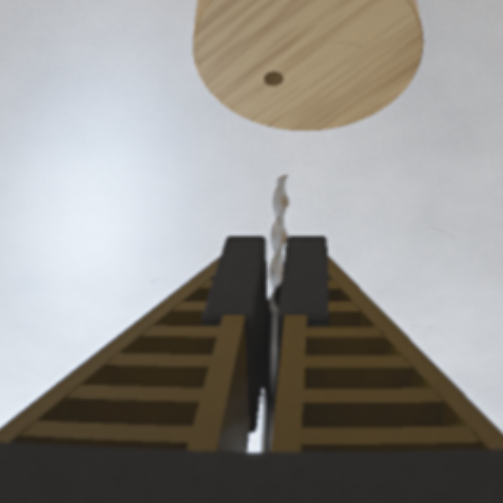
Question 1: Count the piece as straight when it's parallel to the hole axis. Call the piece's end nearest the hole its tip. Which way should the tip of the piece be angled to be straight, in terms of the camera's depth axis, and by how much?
Toward the camera, 3°

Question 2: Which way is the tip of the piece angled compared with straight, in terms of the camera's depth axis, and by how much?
Away from the camera, 3°

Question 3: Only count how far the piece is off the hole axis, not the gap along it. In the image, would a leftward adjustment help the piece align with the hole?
Yes

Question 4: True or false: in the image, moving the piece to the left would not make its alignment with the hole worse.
True

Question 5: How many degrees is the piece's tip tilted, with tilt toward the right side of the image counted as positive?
2°
